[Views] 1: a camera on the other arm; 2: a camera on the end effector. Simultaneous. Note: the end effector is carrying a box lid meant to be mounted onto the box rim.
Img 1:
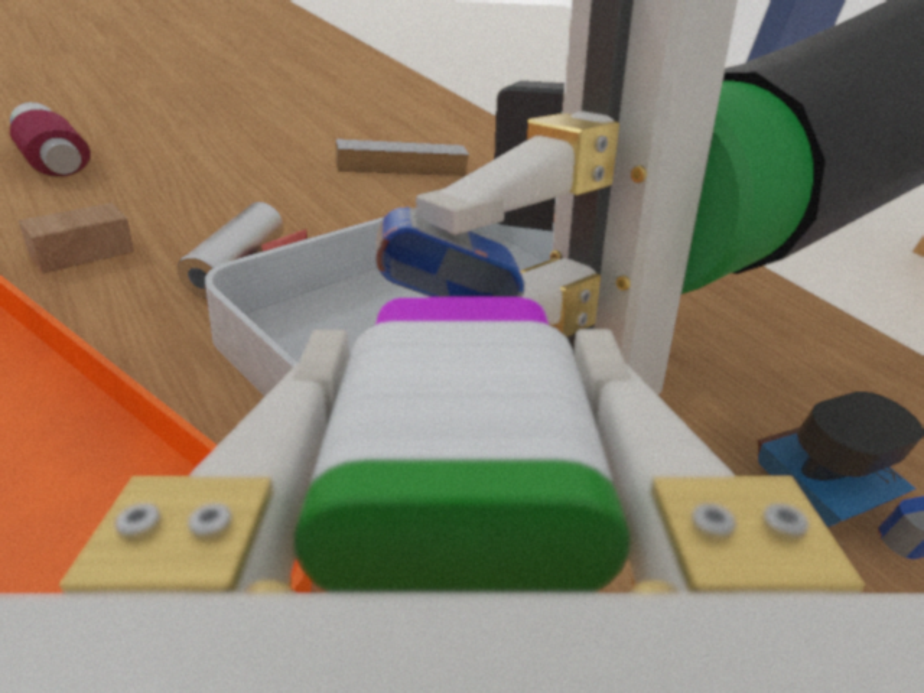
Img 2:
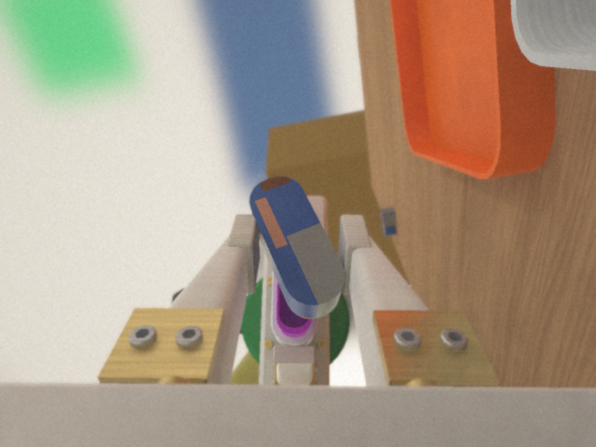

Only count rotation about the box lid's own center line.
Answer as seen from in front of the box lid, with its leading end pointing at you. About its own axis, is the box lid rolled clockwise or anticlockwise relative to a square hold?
Clockwise

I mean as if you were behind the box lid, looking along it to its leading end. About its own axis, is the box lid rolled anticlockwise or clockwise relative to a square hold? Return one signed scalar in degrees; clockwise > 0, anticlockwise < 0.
-24

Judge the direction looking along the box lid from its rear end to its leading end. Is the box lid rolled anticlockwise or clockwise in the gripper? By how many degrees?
24° anticlockwise
